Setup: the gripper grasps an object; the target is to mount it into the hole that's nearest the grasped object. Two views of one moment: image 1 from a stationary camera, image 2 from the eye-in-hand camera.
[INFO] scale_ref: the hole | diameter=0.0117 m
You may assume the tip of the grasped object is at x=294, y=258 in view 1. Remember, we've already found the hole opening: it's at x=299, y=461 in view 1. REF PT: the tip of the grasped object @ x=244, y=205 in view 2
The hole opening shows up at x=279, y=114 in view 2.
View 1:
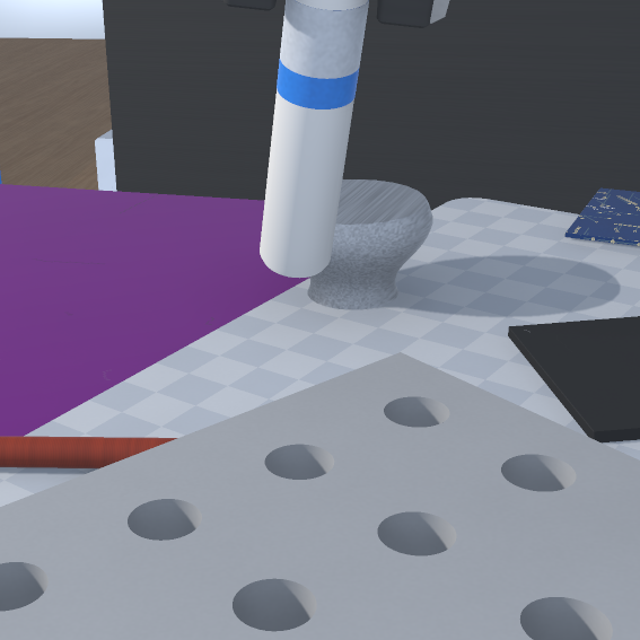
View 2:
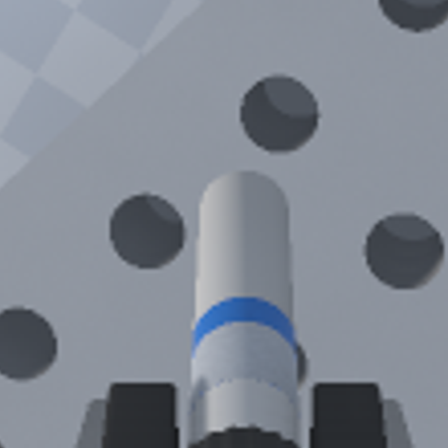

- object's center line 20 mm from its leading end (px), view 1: x=308, y=148
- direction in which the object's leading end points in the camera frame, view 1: [-0.05, 0.82, 0.57]
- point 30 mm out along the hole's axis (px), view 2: x=250, y=161
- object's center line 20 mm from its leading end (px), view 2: x=244, y=292
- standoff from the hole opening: 38.0 mm
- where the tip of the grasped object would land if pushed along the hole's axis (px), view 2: x=281, y=139
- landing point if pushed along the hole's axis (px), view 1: x=300, y=473
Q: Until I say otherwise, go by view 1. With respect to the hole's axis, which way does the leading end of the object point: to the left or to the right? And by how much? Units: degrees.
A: 7° left
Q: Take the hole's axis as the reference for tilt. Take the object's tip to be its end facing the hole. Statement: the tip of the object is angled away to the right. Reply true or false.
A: false
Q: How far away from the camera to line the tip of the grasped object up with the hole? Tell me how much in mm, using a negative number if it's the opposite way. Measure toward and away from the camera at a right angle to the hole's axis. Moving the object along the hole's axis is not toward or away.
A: +3.8
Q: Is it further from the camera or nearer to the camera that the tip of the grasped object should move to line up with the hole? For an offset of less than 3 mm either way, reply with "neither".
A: further
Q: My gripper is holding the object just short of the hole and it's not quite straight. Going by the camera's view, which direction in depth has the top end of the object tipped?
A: Toward the camera
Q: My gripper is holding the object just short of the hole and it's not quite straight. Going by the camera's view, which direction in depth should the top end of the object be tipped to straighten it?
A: Away from the camera
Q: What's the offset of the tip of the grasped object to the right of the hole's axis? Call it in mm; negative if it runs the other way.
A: 0.0
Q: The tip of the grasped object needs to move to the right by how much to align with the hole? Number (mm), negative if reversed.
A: 0.0
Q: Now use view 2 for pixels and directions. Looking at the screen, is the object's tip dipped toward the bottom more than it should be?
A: No
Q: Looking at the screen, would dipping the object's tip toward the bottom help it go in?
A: Yes
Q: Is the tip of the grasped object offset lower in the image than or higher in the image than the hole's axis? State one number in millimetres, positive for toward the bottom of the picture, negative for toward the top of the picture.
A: +3.8
